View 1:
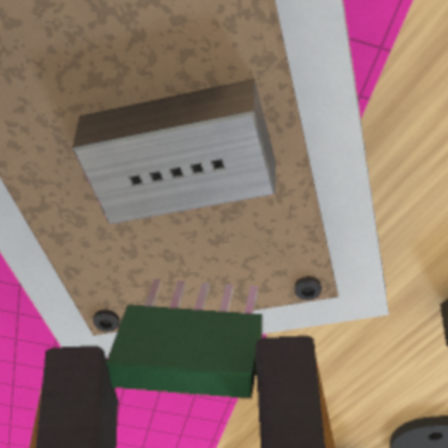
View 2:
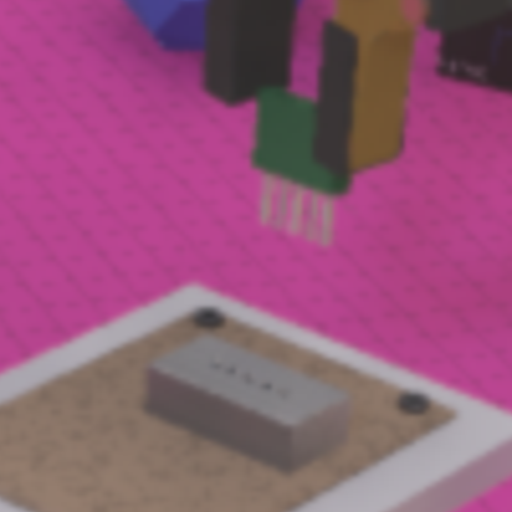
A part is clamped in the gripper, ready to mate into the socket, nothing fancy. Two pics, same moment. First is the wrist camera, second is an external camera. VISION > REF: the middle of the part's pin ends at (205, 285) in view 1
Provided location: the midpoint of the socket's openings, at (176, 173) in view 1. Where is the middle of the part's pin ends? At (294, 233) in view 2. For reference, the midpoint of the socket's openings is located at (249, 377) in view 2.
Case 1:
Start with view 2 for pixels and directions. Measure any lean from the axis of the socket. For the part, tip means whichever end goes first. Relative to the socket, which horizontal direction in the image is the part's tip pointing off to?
Left
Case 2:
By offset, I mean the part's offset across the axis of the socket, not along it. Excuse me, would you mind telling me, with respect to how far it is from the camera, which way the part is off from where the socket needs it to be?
Too near the camera
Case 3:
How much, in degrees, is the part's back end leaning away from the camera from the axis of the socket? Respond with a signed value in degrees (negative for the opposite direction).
10
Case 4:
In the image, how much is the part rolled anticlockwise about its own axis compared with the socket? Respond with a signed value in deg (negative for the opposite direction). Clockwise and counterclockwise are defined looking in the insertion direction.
-12
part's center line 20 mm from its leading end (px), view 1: (179, 380)
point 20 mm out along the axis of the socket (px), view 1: (167, 258)
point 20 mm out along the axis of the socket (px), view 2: (258, 262)
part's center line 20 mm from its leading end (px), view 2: (308, 103)
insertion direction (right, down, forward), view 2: [-0.10, 0.80, 0.59]
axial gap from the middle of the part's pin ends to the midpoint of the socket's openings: 27 mm
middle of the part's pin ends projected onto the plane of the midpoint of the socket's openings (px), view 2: (280, 390)
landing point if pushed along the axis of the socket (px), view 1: (213, 165)
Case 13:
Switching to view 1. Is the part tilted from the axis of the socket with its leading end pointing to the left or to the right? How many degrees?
right, 7°
